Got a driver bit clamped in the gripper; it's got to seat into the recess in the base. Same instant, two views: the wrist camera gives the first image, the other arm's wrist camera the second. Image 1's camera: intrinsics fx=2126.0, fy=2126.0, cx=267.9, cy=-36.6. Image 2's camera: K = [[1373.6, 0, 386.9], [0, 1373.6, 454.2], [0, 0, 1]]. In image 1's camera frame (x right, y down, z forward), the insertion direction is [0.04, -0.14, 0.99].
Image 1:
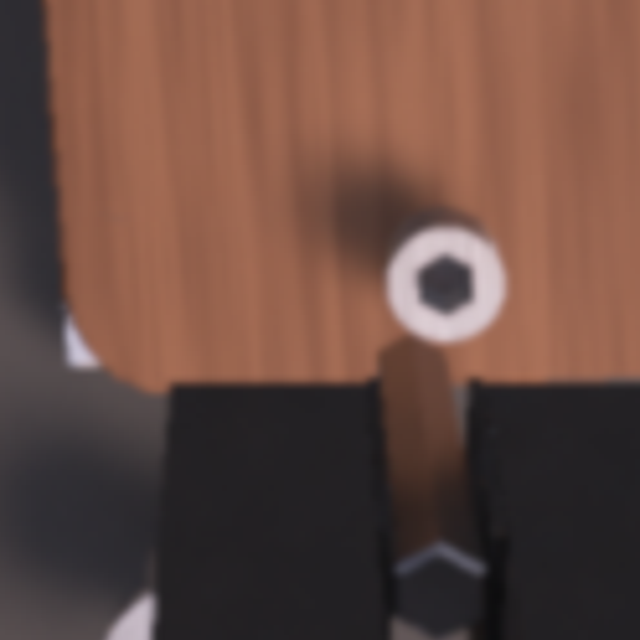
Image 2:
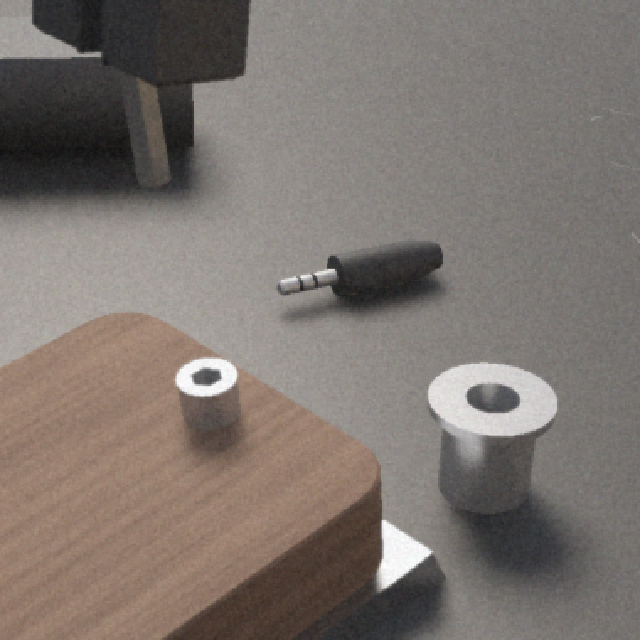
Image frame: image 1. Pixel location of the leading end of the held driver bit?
(411, 368)
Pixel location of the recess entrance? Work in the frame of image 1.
(446, 284)
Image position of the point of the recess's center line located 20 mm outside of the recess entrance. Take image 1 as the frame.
(458, 362)
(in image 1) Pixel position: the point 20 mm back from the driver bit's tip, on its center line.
(425, 484)
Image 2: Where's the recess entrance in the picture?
(206, 376)
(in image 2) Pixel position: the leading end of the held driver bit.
(154, 179)
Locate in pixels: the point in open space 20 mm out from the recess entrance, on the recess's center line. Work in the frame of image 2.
(191, 271)
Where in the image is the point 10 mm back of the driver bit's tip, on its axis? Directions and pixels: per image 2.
(143, 113)
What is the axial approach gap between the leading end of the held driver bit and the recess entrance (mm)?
39.9
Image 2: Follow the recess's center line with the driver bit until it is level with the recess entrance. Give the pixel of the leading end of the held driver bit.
(190, 405)
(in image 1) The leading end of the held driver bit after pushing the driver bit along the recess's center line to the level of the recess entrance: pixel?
(397, 211)
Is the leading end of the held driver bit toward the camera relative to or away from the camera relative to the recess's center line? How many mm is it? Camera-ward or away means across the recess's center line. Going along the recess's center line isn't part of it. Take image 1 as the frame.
6.8 mm toward
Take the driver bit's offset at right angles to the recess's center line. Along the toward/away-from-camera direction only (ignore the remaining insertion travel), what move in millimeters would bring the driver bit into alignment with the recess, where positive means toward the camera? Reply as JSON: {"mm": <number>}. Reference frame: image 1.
{"mm": -6.8}
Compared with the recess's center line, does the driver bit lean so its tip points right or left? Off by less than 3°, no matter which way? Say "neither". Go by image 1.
neither
